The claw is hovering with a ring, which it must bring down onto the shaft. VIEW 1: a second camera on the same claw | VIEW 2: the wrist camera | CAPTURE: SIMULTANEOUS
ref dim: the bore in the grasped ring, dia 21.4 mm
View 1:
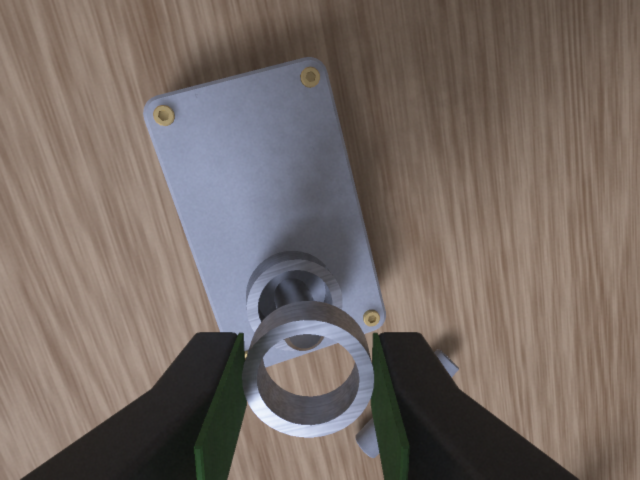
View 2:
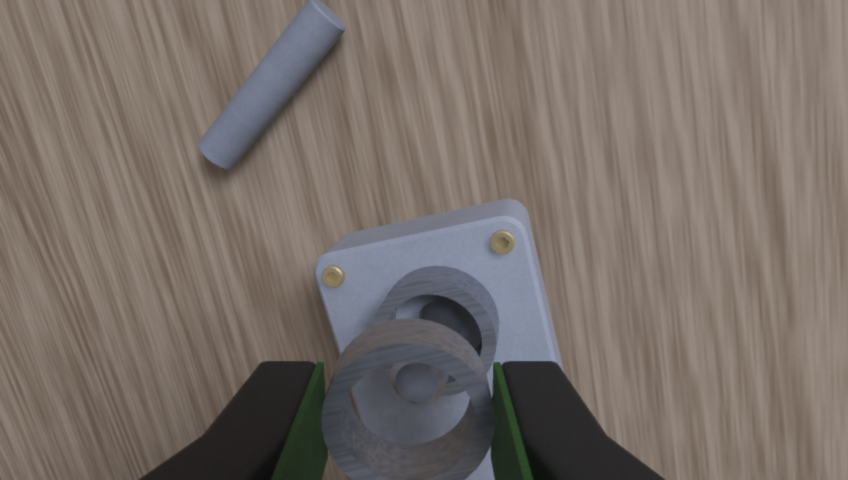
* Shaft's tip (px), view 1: (305, 333)
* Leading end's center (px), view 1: (309, 355)
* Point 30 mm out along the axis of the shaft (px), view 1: (330, 403)
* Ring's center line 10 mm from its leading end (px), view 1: (308, 379)
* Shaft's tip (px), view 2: (416, 383)
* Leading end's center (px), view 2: (409, 390)
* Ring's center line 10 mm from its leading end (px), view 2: (408, 422)
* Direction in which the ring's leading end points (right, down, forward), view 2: [0.00, -0.25, 0.97]
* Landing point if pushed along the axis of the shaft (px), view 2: (417, 371)
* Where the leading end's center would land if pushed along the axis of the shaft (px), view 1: (304, 342)

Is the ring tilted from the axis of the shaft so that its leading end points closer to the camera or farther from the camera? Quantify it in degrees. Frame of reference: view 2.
5 degrees farther

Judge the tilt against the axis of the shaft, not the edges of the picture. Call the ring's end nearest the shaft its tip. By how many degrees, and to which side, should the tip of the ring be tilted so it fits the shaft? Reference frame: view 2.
9° to the right

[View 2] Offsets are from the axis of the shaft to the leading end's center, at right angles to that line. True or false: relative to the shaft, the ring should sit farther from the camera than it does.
True

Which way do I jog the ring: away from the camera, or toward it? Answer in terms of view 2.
away
